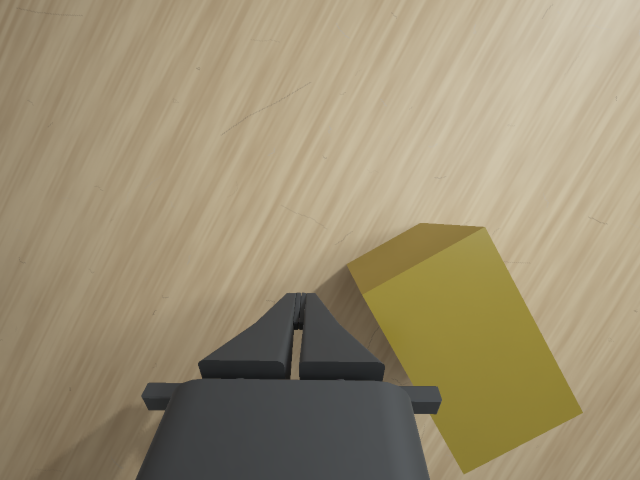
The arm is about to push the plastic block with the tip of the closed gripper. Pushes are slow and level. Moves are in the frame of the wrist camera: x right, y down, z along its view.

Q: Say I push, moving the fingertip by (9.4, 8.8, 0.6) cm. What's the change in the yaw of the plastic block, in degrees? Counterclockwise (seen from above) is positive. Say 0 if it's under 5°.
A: 11

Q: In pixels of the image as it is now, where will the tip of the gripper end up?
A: (477, 456)

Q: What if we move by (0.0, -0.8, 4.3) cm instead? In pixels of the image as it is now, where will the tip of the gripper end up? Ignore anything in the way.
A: (305, 271)
